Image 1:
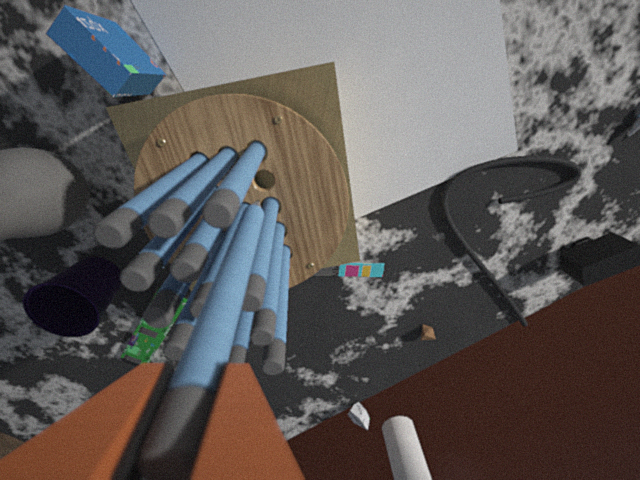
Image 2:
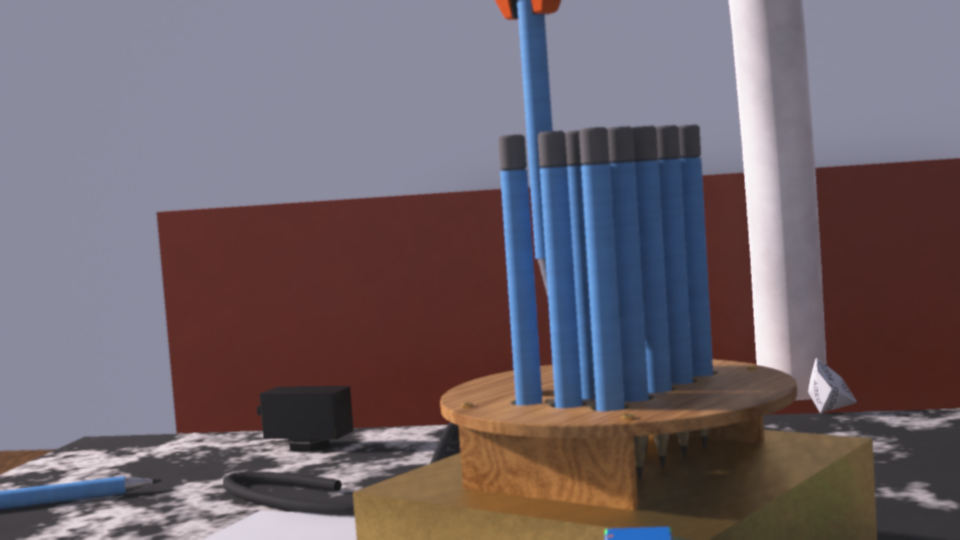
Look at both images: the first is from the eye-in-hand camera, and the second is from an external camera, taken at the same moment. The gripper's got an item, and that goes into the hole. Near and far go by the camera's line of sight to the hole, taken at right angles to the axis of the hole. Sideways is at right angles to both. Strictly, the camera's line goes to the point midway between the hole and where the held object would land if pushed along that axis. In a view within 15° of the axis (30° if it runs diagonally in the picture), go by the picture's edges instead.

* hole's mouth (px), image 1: (263, 180)
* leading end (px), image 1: (258, 200)
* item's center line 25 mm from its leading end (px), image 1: (252, 218)
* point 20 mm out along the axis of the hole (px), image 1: (260, 190)
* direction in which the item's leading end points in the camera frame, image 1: [-0.06, -0.46, 0.88]
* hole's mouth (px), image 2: (555, 392)
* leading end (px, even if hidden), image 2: (552, 308)
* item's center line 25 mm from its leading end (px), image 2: (547, 244)
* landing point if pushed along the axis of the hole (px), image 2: (557, 392)
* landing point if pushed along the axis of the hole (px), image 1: (264, 183)
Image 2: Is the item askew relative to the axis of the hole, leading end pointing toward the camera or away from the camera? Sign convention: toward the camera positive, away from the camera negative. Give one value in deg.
0.0
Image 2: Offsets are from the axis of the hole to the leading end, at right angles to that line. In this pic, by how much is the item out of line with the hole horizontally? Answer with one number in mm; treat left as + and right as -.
-1.0 mm
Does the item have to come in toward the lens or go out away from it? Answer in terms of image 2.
in
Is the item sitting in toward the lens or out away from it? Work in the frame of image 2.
out
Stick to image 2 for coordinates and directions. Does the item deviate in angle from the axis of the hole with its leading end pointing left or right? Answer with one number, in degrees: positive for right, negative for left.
0.3
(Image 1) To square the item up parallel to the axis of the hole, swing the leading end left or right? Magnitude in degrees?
0.1° right
